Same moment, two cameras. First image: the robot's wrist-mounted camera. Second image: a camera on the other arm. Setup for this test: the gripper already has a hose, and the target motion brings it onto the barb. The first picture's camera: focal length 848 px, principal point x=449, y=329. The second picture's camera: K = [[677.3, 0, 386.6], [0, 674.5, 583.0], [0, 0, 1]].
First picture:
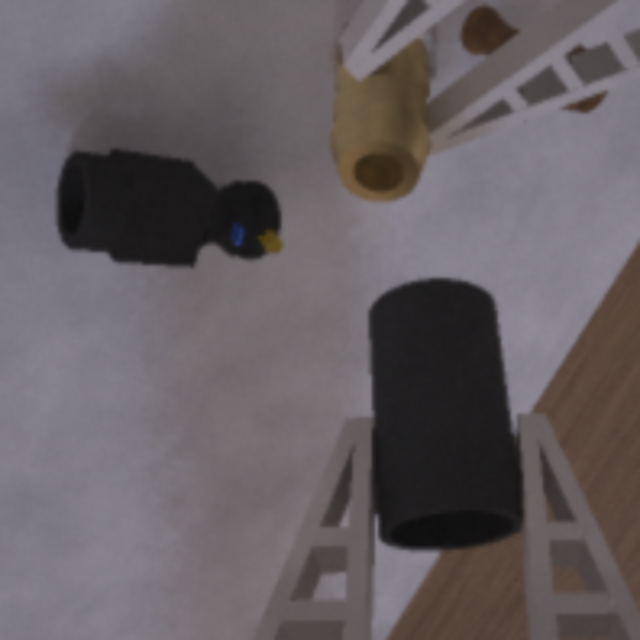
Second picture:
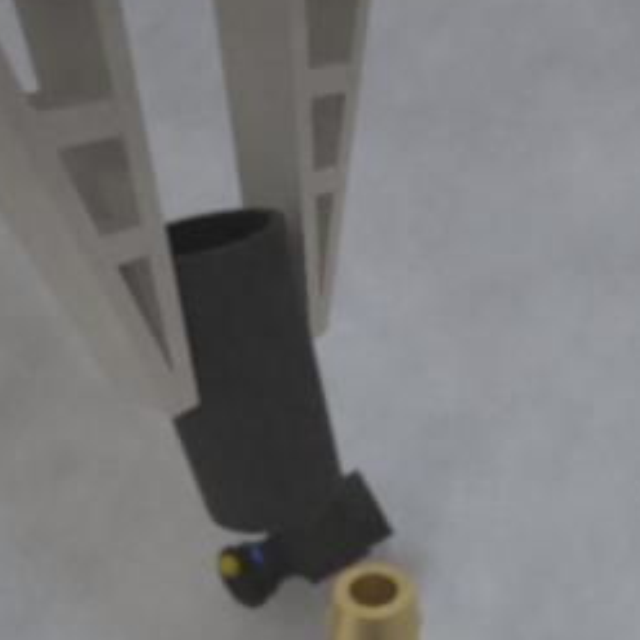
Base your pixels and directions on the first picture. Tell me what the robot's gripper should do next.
Tilt the hose's back end 4 degrees to the left and 7 degrees toward the viewer, pivoting on its leading end. Shift the hose 0.86 cm to the left and 1.08 cm toward the viewer. Then slide it straight on.
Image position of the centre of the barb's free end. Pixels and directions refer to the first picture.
x=379, y=172
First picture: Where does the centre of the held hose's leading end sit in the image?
x=432, y=312
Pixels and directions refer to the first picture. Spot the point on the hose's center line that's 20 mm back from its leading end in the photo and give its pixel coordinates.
x=442, y=431
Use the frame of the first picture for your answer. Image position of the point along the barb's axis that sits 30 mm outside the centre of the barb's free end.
x=373, y=321
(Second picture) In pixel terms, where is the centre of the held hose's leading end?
x=275, y=493
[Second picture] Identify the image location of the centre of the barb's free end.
x=373, y=589
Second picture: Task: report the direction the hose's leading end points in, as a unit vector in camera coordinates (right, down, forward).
[0.14, 0.74, 0.66]
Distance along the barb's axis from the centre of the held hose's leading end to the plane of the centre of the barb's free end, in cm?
1.97 cm
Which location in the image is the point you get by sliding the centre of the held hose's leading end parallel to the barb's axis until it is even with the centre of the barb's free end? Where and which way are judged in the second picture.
x=289, y=591
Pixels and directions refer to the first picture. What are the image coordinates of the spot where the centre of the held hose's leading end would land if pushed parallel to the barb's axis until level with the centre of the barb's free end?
x=431, y=221
